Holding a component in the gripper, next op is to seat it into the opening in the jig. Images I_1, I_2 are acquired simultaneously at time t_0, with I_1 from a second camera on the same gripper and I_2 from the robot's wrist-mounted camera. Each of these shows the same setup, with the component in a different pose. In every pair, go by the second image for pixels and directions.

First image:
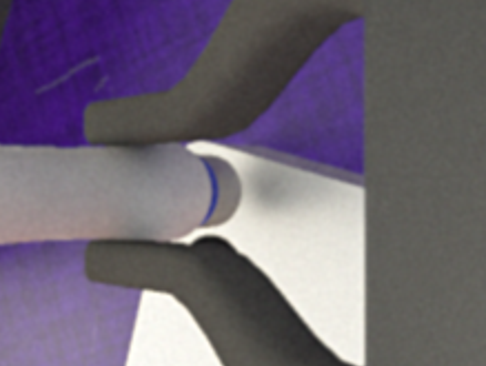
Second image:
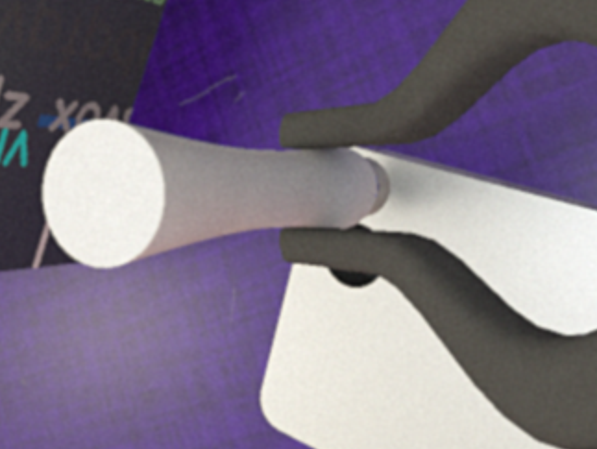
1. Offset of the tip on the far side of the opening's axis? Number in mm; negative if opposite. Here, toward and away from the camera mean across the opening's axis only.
-5.1
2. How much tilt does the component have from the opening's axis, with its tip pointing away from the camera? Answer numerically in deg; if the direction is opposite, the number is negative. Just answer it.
6
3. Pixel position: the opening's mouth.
[354, 255]

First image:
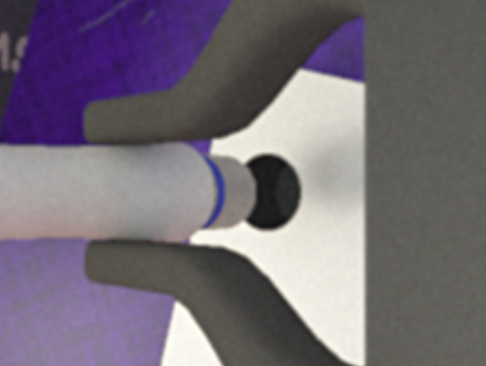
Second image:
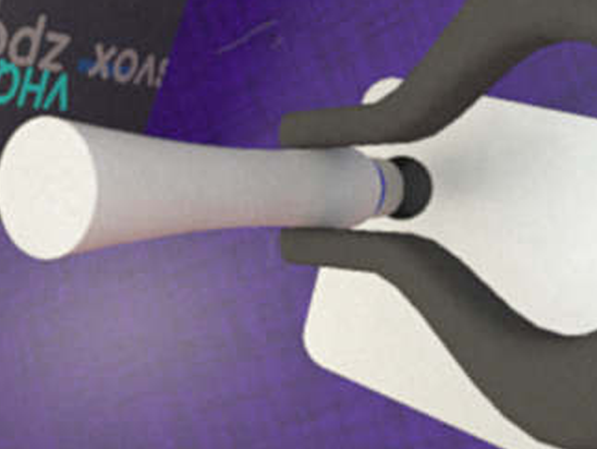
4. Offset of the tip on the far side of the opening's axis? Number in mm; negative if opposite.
0.0
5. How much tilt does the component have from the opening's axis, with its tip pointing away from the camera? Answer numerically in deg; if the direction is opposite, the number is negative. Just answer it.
0
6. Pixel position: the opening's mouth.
[400, 187]
